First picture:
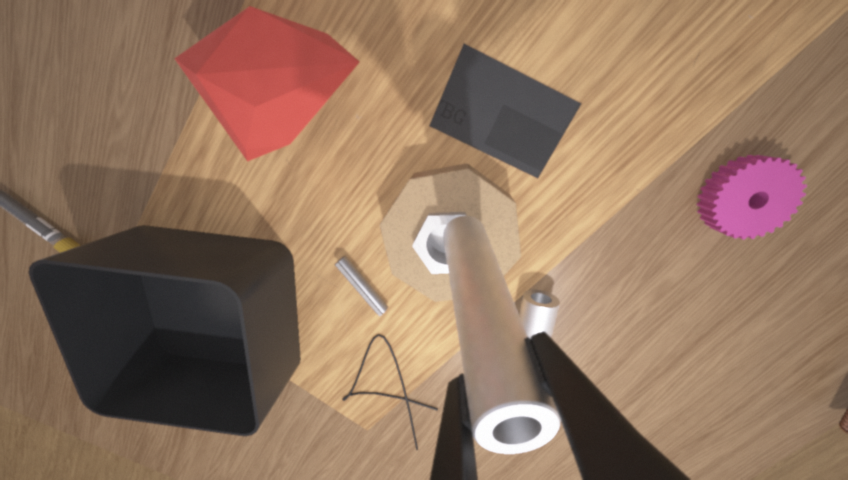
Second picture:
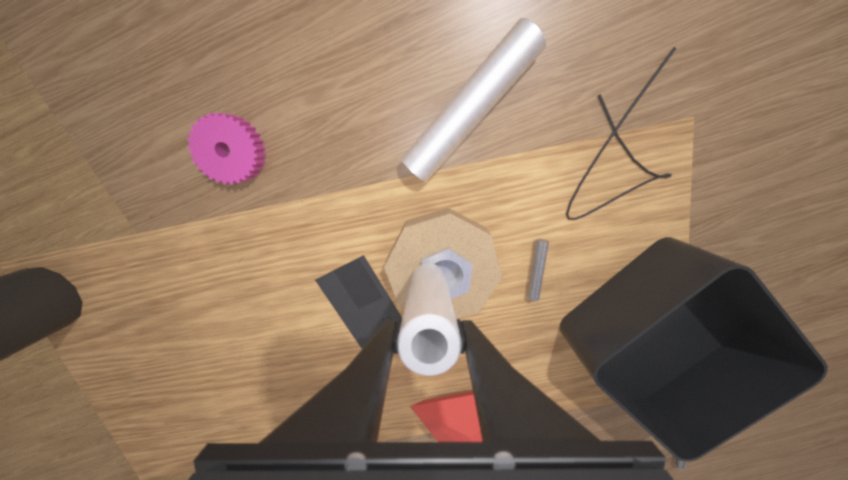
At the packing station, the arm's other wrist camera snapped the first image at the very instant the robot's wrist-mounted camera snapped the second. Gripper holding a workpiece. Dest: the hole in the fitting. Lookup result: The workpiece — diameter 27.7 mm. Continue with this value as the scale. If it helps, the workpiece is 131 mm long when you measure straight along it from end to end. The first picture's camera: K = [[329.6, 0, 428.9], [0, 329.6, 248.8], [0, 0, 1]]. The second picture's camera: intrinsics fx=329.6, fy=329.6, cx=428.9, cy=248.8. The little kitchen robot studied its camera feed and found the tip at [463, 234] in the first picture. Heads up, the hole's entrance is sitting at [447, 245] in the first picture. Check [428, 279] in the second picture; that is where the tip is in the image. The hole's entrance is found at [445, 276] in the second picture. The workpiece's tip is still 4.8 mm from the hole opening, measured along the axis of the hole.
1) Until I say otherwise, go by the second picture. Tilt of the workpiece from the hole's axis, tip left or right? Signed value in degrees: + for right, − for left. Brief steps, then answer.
Tip at [428, 279]
50 mm back along its center line: [428, 296]
If it were straight, that would be at [428, 309]
The difference has a component of 1.1 px right
At about 1.48 px/mm, that's 1.1 / 1.48 = 0.7 mm
Its tail end leans asin(0.7 / 50) = 1° that way, so its tip points left
Answer: -1
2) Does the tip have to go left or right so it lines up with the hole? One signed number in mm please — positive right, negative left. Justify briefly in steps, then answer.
Tip at [428, 279], hole at [445, 276]
Gap along the axis ≈ 4.8 mm
Pushed straight in, it lands at [428, 277]
Its miss has a component of 17.1 px left
Scale that way ≈ 1.2 px/mm
Offset = 17.1 / 1.2 = 14.3 mm
Answer: 14.3
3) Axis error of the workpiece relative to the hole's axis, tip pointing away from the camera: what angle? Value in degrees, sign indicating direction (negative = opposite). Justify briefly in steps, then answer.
Tip at [428, 279]
50 mm back along its center line: [428, 296]
If it were straight, that would be at [428, 309]
The difference has a component of 12.6 px towards the camera
At about 1.33 px/mm, that's 12.6 / 1.33 = 9.5 mm
Its tail end leans asin(9.5 / 50) = 11° that way, so its tip points away from the camera
Answer: 11
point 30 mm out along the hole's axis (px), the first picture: [446, 263]
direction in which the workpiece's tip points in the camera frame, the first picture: [-0.04, -0.51, 0.86]
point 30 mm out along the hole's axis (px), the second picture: [447, 292]
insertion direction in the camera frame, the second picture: [0.00, -0.31, 0.95]
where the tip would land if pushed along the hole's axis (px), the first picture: [463, 232]
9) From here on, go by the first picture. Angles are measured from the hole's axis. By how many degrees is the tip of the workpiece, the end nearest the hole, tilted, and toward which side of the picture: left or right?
7° to the left
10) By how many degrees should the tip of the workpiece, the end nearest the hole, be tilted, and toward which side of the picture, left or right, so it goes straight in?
7° to the right
